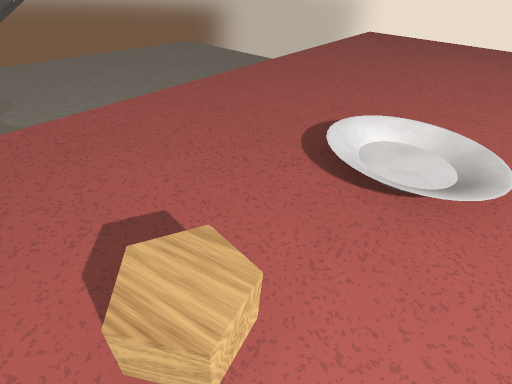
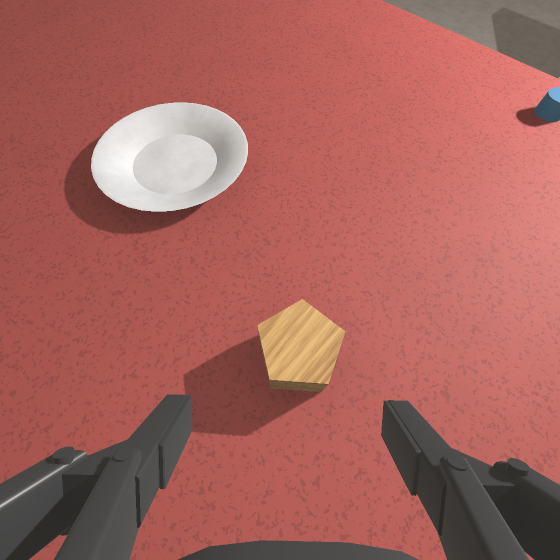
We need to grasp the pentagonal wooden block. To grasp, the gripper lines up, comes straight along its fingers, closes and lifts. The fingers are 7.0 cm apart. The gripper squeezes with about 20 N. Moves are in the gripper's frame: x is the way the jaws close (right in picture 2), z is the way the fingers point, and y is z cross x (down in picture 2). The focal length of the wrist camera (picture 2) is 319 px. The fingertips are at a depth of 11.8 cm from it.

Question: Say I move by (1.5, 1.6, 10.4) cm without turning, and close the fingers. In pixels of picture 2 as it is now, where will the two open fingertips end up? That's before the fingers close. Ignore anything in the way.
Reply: (254, 354) and (354, 357)

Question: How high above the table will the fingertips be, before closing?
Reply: 2.3 cm

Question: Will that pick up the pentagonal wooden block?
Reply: Yes.

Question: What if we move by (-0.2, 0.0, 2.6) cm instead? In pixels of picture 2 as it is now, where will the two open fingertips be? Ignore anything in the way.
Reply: (203, 381) and (359, 385)

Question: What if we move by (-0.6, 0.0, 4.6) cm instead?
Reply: (204, 363) and (341, 367)

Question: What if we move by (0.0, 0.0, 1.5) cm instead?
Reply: (202, 393) and (370, 397)

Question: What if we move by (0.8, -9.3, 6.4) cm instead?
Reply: (238, 182) and (370, 186)

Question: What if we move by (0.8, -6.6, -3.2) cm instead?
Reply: (185, 231) and (473, 238)

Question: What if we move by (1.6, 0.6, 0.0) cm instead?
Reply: (236, 428) and (424, 433)

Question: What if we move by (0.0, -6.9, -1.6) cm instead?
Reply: (174, 219) and (415, 225)
